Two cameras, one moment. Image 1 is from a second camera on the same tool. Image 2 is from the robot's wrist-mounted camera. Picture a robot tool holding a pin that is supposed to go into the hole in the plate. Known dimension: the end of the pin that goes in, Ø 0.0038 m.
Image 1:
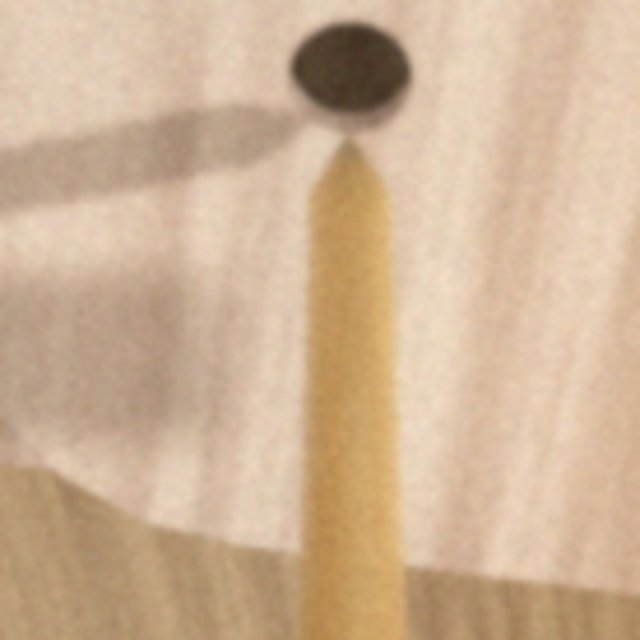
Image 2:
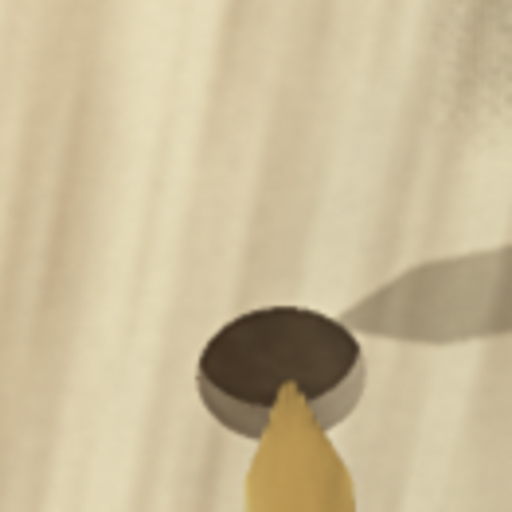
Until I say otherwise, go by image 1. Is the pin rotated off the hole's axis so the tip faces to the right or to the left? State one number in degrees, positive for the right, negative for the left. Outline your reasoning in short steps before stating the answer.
Tip at (349,142)
30 mm back along its center line: (351,524)
If it were straight, that would be at (336,517)
The difference has a component of 15.5 px to the right
At about 26.59 px/mm, that's 15.5 / 26.59 = 0.6 mm
Its rear end leans asin(0.6 / 30) = 1° that way, so its tip points to the left
Answer: -1

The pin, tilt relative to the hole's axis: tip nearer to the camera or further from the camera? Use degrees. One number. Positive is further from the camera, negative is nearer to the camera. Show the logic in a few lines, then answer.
If it were straight, the pin would be seen about 28° from end-on
It's seen about 29° from end-on
Its rear end leans 29 - 28 = 1° further from the camera, so its tip points nearer to the camera
Answer: -1

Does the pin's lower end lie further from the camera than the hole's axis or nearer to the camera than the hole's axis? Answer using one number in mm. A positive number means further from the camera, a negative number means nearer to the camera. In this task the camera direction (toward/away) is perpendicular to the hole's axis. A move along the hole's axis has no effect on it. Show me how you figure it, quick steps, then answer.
Image 1: tip at (349,142), hole at (350,78)
Image 2: tip at (289,387), hole at (281,375)
Let g be the gap along the axis, d the offset away from image 1's camera, and s the offset to the right in image 1
s ≈ 0.1 mm
In image 1 it looks 3.1 mm out along the axis: 0.45 g + 0.9 d = 3.1
In image 2 it looks 0.5 mm out along the axis: 0.62 g - 0.78 d - 0.11 s = 0.5
Solving: g = 3.2 mm, d = 1.9 mm
Answer: 1.9
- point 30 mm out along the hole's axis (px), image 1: (337,429)
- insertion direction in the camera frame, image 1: [0.02, -0.53, 0.85]
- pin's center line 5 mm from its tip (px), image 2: (297,478)
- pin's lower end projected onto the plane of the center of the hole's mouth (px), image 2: (282,333)
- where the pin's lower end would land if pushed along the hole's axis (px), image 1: (350,112)
